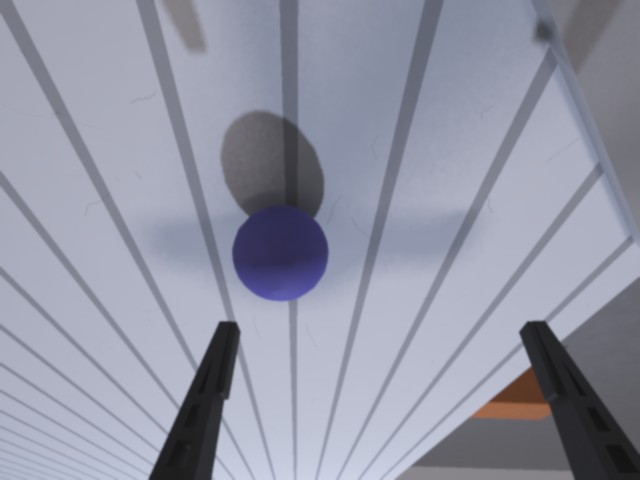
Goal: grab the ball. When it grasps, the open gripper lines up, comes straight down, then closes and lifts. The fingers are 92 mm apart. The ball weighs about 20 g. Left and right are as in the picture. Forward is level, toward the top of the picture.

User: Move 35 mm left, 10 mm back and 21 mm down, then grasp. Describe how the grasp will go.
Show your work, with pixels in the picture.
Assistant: Open fingertips: [163, 288] and [400, 287]
Their height above the table: 37 mm
Way in: clear.
The fingers overlap it by 2 mm from their tips.
They meet a corner or a slope.
That's too steep for friction to hold.
Answer: It slips out of the fingers as they lift.

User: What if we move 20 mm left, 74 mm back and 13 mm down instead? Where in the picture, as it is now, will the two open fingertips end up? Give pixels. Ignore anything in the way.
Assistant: [228, 373] and [409, 373]

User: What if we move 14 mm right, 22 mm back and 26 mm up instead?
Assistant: [280, 430] and [566, 433]

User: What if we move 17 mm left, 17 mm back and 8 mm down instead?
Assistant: [205, 328] and [448, 328]

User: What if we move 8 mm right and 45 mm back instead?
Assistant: [275, 377] and [495, 378]
